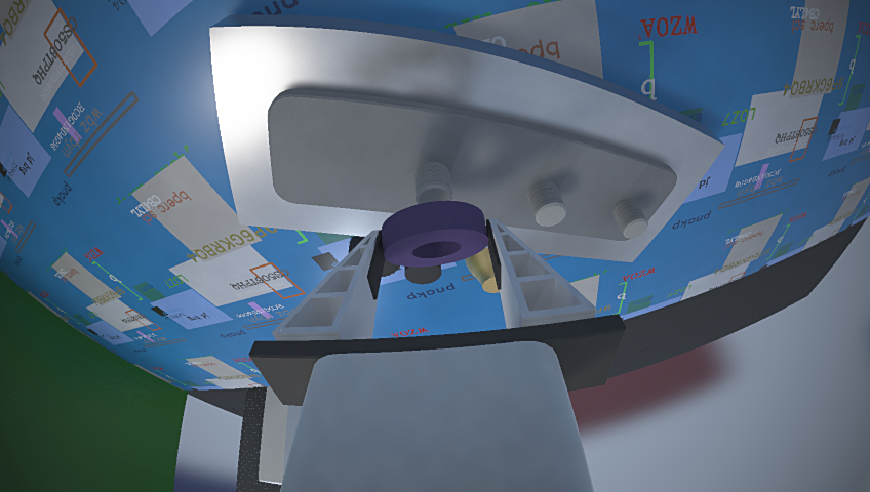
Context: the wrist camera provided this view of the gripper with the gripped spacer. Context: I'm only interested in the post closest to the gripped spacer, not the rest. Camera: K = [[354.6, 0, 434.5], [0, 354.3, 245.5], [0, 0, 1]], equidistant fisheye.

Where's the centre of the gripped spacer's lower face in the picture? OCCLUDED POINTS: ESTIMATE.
(432, 224)
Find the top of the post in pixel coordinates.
(434, 200)
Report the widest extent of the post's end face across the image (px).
32
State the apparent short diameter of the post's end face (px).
24
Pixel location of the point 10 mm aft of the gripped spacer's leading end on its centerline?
(436, 247)
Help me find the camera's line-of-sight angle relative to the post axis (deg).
43
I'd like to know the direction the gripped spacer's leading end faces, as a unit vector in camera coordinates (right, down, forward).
[-0.14, -0.93, 0.34]
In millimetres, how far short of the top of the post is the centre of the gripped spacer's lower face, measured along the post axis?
15 mm
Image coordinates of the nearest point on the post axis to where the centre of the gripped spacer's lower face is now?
(436, 225)
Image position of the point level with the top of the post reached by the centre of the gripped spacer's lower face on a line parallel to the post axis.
(430, 199)
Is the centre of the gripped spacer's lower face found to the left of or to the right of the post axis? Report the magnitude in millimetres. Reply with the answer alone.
2 mm left
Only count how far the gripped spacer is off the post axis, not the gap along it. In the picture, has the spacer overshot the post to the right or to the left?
It has overshot to the left.
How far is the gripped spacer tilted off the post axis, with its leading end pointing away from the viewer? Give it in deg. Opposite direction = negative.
-20
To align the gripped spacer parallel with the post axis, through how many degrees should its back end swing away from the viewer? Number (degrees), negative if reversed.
-20
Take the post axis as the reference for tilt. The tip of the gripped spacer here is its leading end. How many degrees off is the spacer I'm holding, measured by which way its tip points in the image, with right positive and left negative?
-3°
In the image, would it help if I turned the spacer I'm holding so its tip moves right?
Yes
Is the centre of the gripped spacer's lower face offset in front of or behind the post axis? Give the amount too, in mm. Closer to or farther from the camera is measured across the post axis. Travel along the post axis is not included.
1 mm in front
